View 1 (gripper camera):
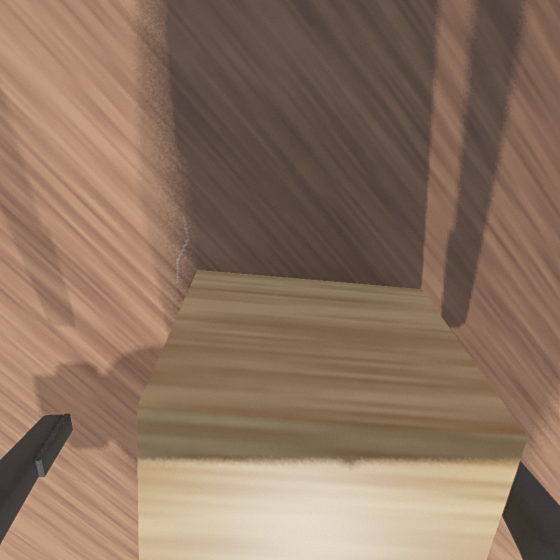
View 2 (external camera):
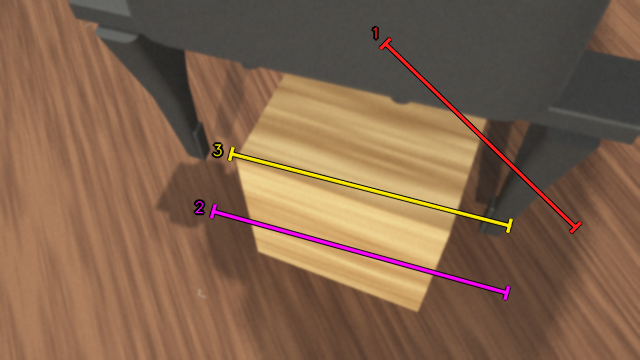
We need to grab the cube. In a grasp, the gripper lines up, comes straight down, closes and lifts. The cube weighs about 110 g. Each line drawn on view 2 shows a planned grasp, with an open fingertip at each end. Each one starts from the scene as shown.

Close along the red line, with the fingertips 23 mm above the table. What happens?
A finger catches its edge, and pushes it aside.

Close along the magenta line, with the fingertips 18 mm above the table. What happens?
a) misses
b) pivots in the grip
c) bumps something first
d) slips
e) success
e
